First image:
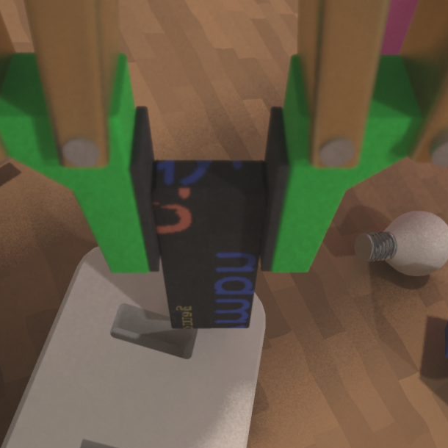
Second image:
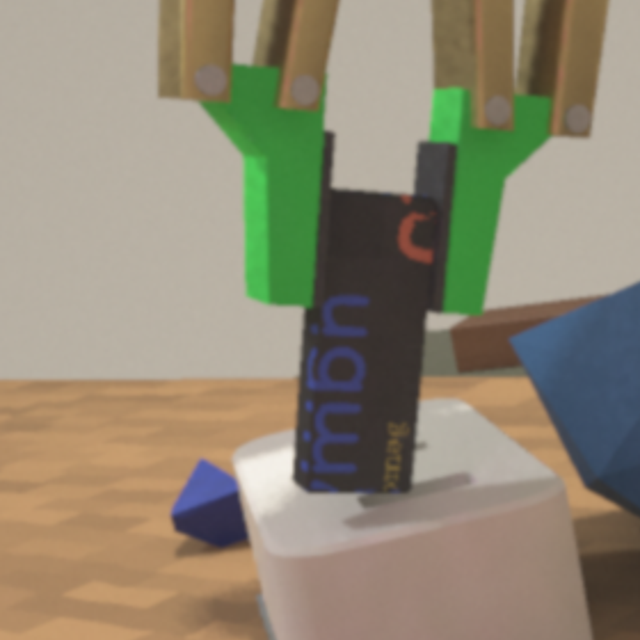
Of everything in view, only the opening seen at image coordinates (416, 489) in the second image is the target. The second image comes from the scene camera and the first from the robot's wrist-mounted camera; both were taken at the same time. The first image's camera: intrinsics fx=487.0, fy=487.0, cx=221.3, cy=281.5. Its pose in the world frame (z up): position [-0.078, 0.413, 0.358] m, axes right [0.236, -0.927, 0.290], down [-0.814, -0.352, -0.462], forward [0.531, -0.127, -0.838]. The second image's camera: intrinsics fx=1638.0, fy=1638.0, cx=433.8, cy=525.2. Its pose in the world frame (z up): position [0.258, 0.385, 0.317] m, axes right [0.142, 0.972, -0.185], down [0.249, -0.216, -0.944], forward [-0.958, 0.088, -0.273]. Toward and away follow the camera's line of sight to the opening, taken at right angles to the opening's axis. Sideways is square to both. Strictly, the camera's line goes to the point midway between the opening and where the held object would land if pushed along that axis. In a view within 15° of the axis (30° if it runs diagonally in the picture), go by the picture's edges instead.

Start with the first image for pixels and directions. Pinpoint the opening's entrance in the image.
(155, 330)

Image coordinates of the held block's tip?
(210, 315)

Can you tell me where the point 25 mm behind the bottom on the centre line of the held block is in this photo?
(210, 261)

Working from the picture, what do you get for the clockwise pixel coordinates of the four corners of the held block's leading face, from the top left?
(175, 304), (245, 303), (246, 327), (174, 327)

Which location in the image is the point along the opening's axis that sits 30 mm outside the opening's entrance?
(181, 275)

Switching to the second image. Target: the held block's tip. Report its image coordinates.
(351, 490)

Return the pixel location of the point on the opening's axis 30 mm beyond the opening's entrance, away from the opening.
(384, 326)

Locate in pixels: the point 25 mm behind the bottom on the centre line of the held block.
(362, 347)

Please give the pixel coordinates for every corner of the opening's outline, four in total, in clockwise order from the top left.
(355, 497), (467, 470), (479, 482), (363, 509)

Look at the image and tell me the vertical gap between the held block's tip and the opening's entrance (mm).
4.4

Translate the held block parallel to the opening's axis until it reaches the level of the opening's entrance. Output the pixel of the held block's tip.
(356, 513)

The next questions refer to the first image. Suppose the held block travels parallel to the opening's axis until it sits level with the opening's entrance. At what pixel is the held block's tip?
(206, 322)

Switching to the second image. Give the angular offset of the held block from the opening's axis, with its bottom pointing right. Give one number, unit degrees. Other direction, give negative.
-16.0

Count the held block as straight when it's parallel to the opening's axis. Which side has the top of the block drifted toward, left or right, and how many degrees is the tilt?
Right, 16.0°

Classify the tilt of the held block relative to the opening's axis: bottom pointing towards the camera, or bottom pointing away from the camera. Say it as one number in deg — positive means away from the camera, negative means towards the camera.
-2.3

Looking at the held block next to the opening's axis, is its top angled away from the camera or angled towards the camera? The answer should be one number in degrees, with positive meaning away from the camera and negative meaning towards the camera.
2.3

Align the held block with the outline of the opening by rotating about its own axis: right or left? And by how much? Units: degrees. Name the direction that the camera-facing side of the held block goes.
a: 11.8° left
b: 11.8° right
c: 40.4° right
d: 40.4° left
a

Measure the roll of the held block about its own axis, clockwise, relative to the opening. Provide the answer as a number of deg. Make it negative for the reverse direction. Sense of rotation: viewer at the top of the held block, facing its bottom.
-11.8

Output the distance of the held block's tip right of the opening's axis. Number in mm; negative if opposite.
-11.3

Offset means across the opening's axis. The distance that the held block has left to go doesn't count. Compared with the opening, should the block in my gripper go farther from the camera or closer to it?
It should go farther from the camera.

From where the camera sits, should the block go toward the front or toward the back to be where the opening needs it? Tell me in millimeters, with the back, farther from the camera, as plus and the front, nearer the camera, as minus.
+8.1 mm

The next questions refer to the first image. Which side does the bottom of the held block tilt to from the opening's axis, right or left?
Right

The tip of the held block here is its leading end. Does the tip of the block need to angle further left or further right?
Further left
